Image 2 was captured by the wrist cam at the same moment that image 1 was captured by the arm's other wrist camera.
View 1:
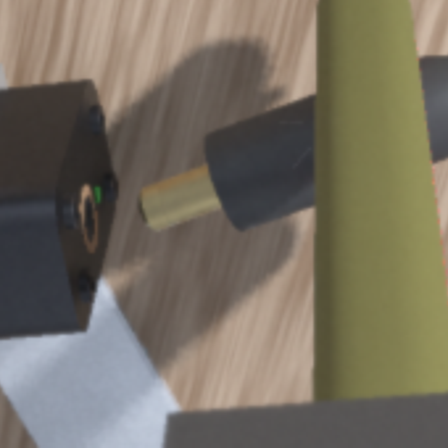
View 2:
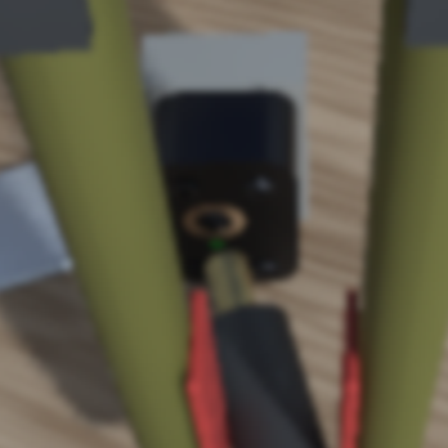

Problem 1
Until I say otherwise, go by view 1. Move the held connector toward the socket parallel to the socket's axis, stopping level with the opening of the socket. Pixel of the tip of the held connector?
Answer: (83, 217)
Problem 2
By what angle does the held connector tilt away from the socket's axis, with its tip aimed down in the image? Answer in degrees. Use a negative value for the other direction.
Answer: 14
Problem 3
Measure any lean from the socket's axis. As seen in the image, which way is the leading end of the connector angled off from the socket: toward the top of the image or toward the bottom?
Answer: bottom
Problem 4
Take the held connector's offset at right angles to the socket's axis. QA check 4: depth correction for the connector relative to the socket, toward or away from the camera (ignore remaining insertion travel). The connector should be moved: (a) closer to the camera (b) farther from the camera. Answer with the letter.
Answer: b
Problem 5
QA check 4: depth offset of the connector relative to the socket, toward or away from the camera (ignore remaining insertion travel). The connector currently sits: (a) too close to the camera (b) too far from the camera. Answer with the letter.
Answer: a
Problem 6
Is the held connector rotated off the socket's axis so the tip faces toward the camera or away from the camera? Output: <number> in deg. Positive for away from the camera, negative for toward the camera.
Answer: 8
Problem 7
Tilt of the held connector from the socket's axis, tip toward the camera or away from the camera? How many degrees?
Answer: Away, 8°
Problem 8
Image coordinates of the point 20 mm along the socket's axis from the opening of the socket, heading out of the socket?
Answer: (246, 204)
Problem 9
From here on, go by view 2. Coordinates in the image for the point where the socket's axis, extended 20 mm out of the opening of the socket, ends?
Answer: (208, 345)
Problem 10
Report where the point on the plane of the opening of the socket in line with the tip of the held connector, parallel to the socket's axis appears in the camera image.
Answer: (225, 212)
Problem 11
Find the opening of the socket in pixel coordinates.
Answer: (213, 221)
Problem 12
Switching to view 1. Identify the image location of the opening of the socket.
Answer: (88, 219)
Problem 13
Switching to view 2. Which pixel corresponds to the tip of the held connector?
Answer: (223, 258)
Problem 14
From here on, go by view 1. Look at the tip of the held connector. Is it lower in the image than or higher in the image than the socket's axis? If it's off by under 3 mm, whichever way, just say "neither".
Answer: neither
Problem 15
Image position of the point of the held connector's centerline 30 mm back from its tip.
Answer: (371, 128)
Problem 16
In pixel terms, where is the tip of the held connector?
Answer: (144, 211)
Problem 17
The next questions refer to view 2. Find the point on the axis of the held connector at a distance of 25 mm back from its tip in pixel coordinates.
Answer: (270, 418)
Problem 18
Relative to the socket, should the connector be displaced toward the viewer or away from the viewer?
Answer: Away from the viewer
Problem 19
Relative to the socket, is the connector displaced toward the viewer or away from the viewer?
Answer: Toward the viewer
